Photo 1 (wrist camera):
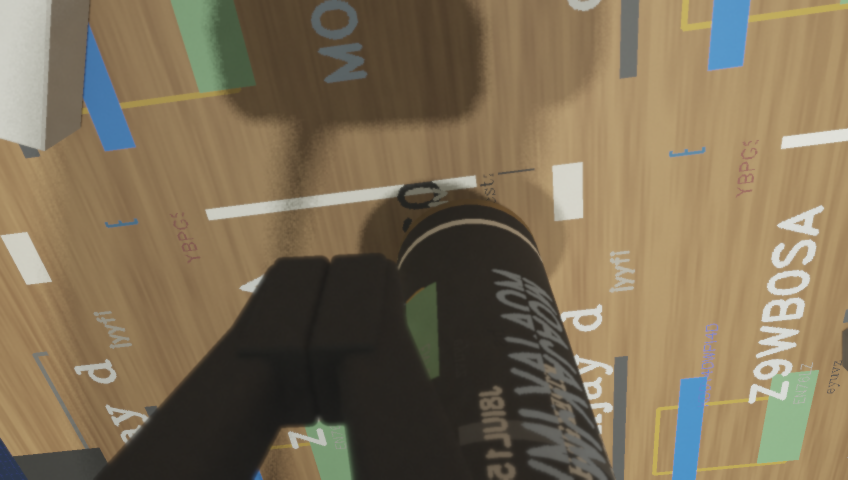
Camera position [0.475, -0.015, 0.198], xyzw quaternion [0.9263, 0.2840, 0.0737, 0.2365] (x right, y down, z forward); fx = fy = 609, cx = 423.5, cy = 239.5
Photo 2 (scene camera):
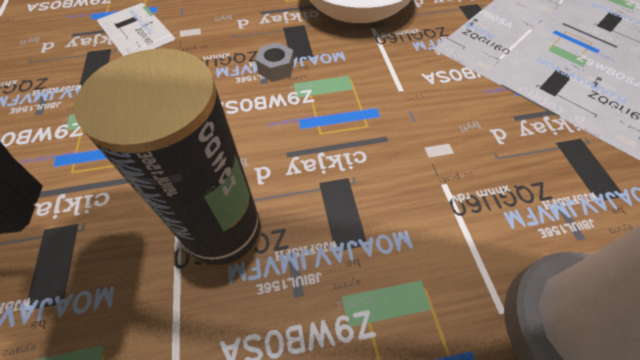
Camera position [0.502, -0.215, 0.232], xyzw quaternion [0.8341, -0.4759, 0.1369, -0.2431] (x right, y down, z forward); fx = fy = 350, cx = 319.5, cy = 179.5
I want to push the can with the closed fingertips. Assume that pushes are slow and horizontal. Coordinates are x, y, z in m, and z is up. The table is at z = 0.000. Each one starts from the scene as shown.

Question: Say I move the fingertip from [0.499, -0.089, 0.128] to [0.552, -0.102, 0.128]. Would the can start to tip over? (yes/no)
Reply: yes

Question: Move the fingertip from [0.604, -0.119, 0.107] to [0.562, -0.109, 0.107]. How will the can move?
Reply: It starts to tip over.
